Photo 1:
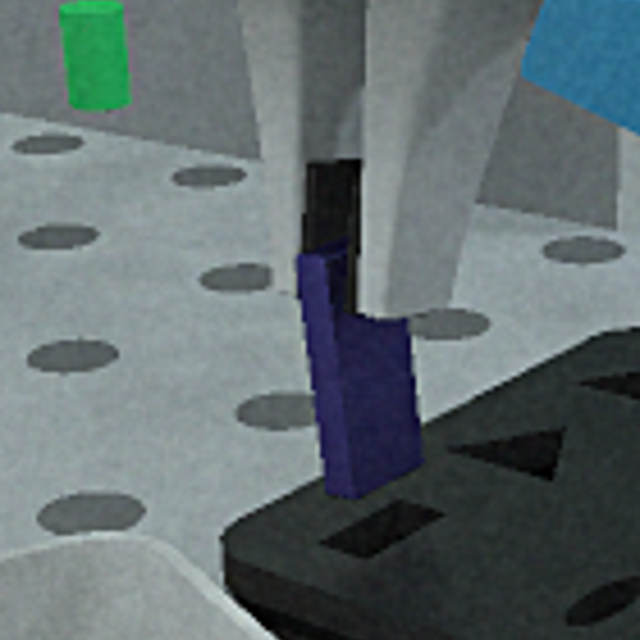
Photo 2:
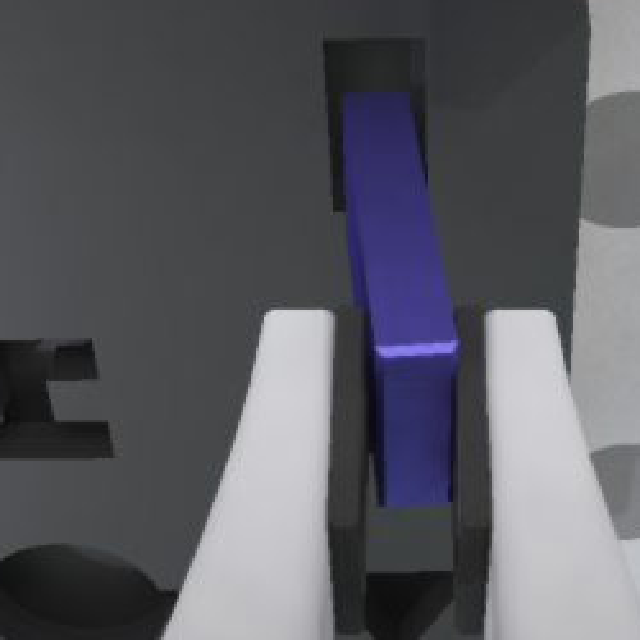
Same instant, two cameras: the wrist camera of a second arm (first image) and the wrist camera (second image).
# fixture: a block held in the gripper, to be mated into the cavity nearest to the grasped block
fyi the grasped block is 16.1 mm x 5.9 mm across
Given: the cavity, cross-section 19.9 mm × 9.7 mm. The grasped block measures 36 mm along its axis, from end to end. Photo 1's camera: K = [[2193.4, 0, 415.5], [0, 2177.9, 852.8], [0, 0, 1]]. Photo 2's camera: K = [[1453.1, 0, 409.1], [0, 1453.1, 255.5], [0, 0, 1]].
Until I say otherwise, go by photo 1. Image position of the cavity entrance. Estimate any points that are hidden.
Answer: (383, 528)
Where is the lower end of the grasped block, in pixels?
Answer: (376, 481)
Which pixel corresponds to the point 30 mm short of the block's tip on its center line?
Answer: (352, 285)
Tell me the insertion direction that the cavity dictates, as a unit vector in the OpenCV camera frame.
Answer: [0.02, 0.83, 0.56]
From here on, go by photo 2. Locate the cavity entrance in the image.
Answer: (377, 128)
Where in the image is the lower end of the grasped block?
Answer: (375, 164)
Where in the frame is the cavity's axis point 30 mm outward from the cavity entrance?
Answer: (370, 321)
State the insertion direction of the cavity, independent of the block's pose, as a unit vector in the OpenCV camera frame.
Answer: [0.00, -0.60, 0.80]
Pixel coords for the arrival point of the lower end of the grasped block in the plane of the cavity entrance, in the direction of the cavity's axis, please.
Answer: (376, 118)
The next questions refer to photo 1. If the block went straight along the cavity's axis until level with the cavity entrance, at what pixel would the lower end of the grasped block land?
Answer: (377, 531)
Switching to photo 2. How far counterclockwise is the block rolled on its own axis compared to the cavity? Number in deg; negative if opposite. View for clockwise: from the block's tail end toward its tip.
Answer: -1
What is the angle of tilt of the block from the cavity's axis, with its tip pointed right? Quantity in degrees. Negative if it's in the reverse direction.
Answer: -6
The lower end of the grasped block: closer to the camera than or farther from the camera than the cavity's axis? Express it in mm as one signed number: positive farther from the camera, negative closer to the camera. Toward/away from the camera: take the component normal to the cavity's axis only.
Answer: -1
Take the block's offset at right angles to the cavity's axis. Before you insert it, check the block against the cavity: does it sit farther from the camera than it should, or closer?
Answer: Closer
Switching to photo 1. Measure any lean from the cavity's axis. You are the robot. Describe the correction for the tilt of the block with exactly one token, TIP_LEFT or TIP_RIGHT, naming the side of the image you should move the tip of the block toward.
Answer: TIP_LEFT
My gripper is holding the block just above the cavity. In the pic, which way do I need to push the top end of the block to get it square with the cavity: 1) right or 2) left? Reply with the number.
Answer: 1
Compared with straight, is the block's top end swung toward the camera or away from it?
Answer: The top end is swung away from the camera.
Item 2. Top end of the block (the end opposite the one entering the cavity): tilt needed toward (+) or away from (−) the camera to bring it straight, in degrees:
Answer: 4°
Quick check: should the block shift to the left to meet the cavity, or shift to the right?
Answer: It should shift to the right.
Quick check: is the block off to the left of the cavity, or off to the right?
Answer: It's off to the left.
